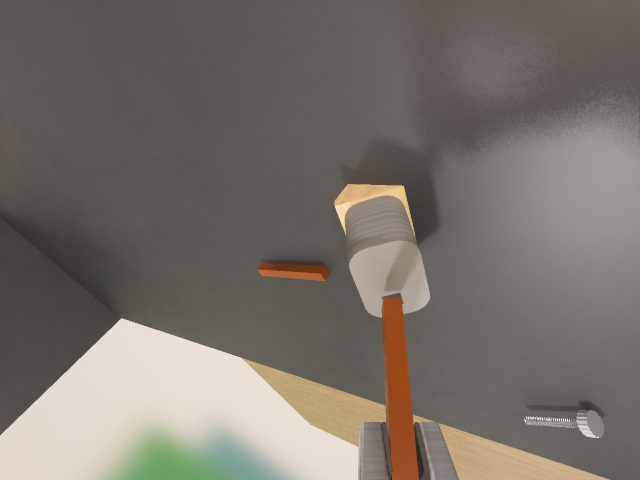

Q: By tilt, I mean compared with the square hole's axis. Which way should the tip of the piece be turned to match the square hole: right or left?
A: Left

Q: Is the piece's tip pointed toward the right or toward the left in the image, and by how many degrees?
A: Toward the right, 6.4°

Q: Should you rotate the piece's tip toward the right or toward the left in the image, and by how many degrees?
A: Toward the left, 6.4°

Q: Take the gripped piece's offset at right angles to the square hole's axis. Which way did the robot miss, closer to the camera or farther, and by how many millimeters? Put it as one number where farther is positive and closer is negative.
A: -6 mm

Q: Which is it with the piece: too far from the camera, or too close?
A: Too close to the camera, 6 mm.

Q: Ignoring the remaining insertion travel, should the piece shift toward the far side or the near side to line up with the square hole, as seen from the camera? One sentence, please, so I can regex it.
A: It should shift toward the far side.

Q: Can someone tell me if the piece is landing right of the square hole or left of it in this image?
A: It's landing left of it.

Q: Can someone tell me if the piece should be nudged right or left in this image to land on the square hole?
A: It should be nudged right.

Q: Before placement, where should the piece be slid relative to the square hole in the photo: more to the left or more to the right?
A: It should be slid more to the right.

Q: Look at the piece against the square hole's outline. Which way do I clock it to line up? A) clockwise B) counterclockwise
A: B

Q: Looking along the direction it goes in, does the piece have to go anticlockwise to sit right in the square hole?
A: Yes
